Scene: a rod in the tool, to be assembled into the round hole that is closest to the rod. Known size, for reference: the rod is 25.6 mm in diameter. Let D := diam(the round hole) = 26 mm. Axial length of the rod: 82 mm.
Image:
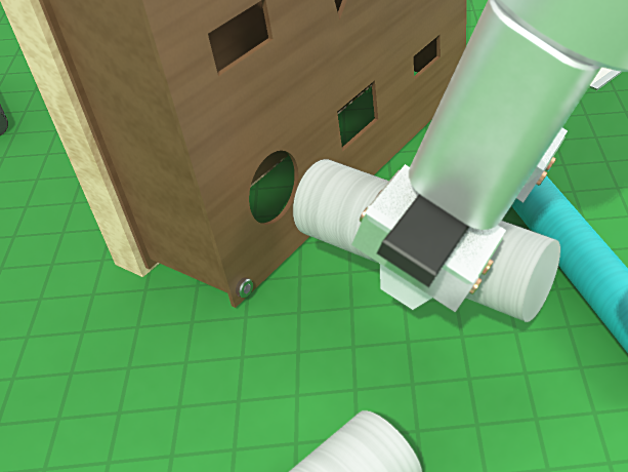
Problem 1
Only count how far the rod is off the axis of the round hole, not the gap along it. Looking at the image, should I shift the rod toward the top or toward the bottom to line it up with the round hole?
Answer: Shift it toward the bottom of the image.
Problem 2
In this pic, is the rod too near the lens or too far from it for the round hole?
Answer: Too near
